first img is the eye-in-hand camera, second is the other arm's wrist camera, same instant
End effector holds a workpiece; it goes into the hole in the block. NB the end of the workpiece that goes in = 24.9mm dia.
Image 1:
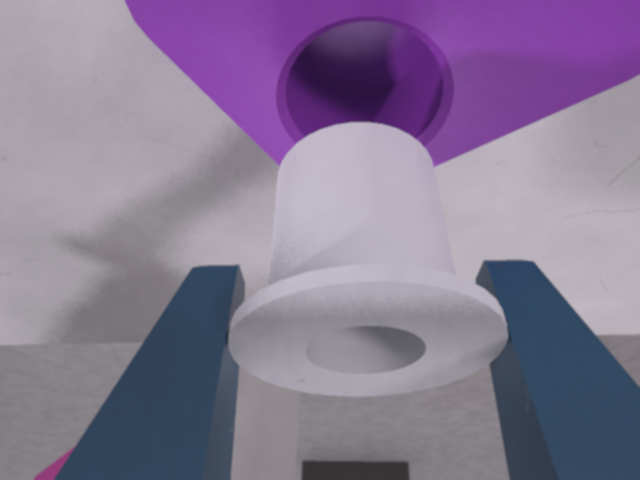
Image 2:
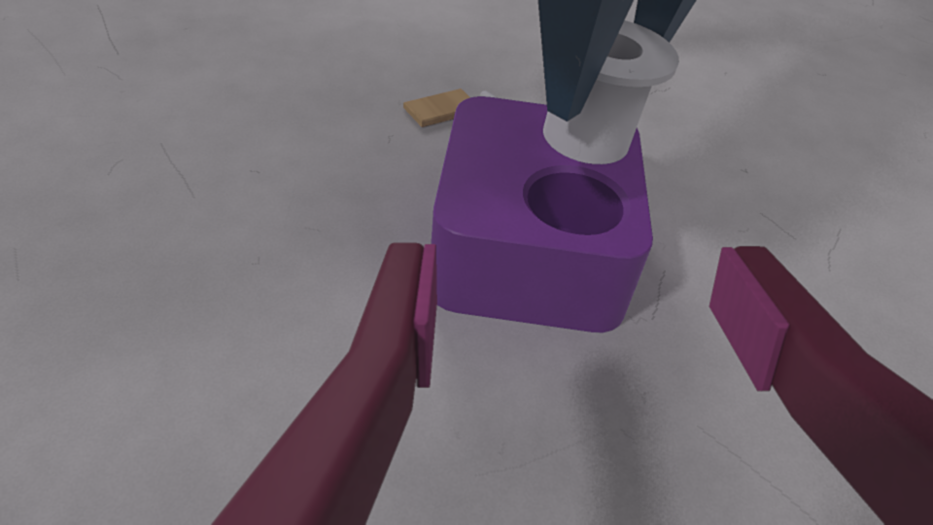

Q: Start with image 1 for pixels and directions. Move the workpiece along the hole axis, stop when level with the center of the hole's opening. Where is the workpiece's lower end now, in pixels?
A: [353, 99]

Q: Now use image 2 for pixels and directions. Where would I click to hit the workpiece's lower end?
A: [585, 137]

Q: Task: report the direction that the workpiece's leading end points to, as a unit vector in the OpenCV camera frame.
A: [-0.13, 0.70, 0.70]

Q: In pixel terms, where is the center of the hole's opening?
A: [576, 198]

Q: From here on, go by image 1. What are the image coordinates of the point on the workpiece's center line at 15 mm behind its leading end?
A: [359, 262]

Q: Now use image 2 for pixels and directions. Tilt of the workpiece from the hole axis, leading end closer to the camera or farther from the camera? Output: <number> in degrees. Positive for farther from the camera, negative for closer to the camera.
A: -1

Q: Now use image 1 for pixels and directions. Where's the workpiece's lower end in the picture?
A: [355, 184]

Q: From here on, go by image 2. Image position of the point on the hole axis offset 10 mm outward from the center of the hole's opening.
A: [583, 172]

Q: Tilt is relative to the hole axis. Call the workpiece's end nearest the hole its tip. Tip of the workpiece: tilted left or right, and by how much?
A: Left by 3°

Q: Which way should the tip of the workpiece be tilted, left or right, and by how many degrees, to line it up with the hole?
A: Right, 3 degrees

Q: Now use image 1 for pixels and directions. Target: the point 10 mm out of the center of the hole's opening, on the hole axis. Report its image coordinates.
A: [364, 137]

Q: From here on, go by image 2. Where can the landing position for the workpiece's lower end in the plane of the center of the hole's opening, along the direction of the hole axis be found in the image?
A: [570, 199]

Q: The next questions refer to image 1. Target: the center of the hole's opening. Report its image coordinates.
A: [363, 103]

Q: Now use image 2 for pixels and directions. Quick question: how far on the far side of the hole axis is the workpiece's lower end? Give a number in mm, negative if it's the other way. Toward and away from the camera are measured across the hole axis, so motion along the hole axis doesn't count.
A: -1.3

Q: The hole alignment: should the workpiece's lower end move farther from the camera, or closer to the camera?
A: farther

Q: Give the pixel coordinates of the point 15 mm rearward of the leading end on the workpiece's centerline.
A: [600, 91]
